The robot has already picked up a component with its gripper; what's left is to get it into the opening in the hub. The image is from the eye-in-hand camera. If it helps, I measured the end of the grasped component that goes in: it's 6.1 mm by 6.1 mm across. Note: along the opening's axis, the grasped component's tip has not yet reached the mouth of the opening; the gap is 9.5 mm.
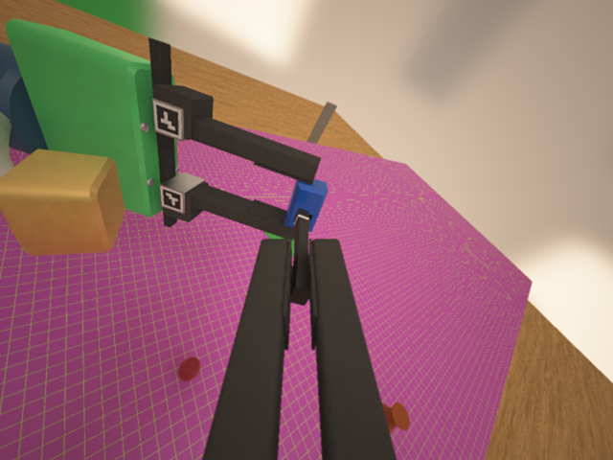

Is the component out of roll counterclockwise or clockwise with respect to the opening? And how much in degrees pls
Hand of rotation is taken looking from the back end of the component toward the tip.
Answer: Hard to tell from this view: somewhere between 30° clockwise and 1° clockwise. A closer look or another angle would help.
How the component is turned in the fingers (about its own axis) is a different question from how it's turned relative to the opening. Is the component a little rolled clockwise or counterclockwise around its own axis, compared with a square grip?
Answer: clockwise
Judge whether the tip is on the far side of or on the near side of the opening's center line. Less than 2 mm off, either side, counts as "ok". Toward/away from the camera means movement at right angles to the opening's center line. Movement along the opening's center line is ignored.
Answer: near side
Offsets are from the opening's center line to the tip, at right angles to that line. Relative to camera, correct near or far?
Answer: Far
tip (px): (301, 213)
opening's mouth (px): (306, 218)
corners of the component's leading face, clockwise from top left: (298, 207), (308, 210), (304, 219), (294, 215)
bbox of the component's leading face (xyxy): [294, 207, 308, 219]
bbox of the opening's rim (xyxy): [300, 212, 313, 223]
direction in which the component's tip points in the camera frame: [0.00, -0.57, 0.82]
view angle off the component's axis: 31°
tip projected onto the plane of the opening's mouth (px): (301, 205)
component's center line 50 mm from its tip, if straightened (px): (300, 280)
